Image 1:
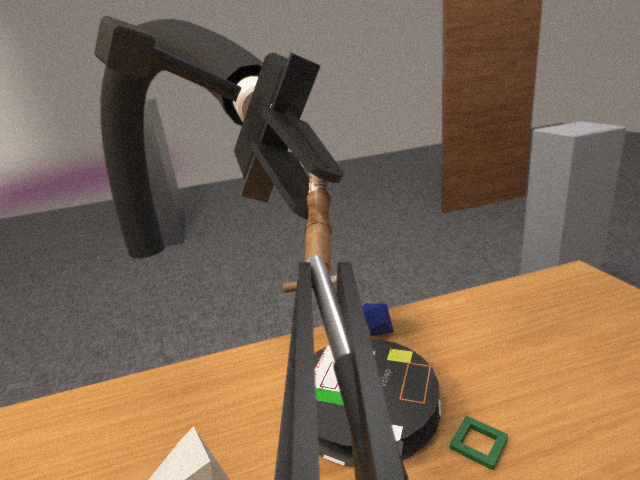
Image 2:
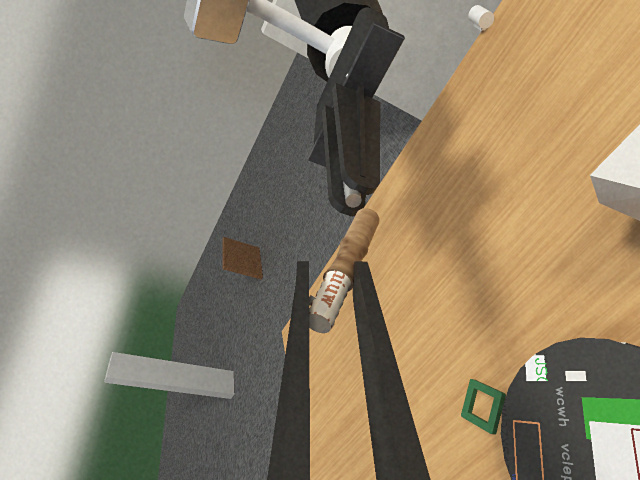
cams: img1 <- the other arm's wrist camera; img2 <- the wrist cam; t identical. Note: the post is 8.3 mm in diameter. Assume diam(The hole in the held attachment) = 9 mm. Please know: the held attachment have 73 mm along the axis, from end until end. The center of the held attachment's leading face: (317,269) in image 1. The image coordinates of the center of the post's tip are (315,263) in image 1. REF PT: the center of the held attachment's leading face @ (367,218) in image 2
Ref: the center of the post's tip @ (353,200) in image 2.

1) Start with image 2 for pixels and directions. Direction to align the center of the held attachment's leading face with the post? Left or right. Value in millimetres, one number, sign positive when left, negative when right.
5.7
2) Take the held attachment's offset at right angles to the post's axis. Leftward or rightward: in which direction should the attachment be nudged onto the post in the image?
Leftward
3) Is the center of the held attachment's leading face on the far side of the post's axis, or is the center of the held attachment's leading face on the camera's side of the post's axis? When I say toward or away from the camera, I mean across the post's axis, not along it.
far side
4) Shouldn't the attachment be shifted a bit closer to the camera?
Yes
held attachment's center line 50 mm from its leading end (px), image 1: (319,197)
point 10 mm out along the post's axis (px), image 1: (311,251)
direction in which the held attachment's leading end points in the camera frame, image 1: [-0.01, 0.76, -0.65]
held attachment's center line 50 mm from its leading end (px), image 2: (336,283)
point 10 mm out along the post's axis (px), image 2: (355,211)
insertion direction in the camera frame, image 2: [-0.02, -0.61, 0.79]
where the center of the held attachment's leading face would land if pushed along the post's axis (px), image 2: (366,210)
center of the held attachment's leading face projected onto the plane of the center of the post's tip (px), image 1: (320,278)
